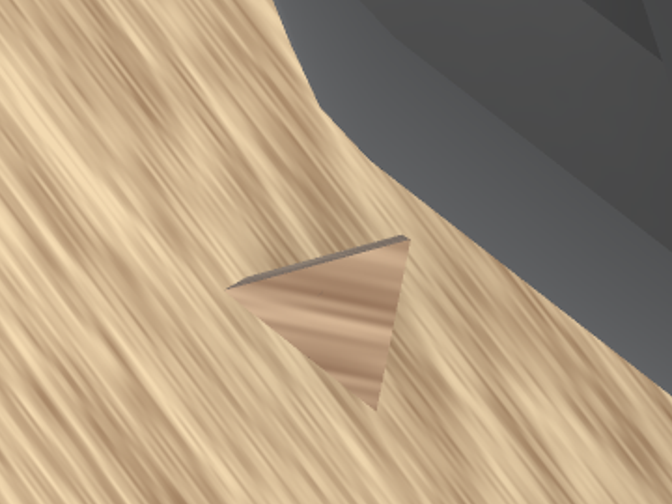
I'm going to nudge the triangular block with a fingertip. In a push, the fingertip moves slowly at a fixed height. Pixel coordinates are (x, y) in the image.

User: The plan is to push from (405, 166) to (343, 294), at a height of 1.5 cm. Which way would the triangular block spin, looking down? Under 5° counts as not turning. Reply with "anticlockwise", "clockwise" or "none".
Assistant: clockwise
